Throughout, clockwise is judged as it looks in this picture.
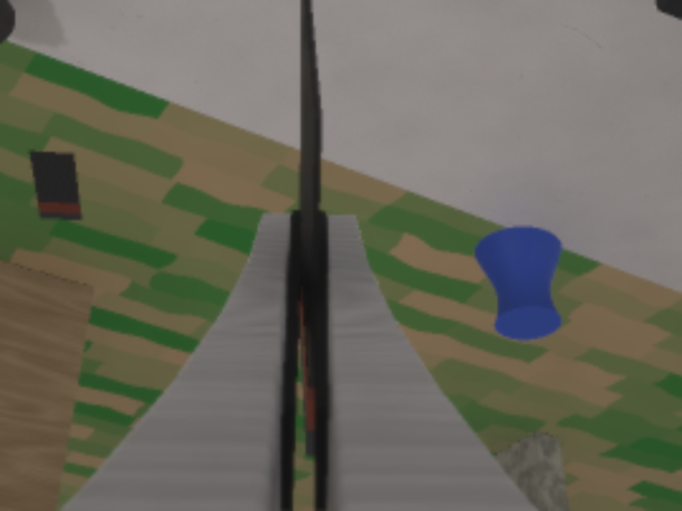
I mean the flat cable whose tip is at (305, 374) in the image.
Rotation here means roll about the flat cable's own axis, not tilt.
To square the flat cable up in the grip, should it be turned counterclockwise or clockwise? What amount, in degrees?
4.1° clockwise

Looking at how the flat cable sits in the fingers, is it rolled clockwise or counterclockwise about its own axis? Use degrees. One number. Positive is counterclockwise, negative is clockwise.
4.1
